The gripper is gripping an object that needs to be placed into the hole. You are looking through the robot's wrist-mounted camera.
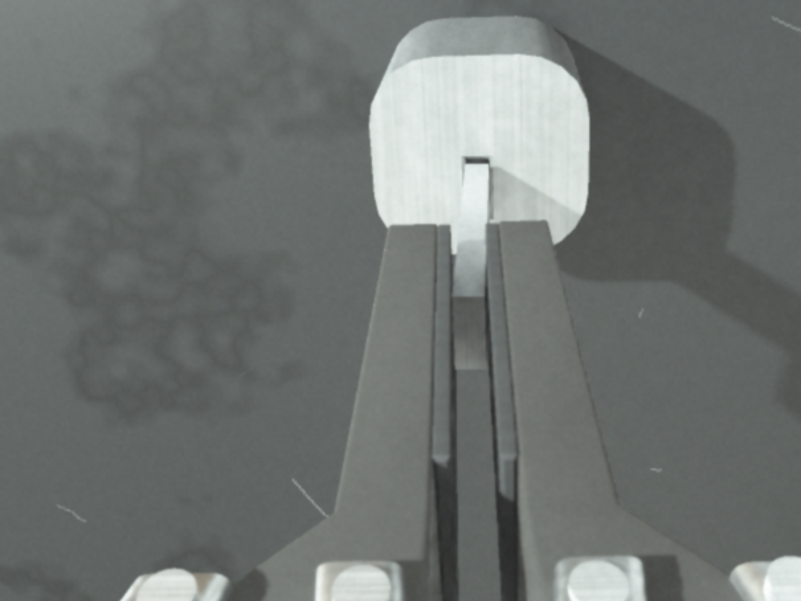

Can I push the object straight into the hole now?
Yes. It's lined up and straight, so slide it straight in.
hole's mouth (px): (477, 188)
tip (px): (477, 192)
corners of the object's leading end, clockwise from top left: (465, 164), (488, 163), (489, 220), (467, 220)
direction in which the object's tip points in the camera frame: [0.06, -0.38, 0.92]
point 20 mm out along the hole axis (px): (475, 233)
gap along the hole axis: 2 mm
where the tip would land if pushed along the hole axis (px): (477, 188)
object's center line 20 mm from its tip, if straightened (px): (475, 238)
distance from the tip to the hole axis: 0 mm
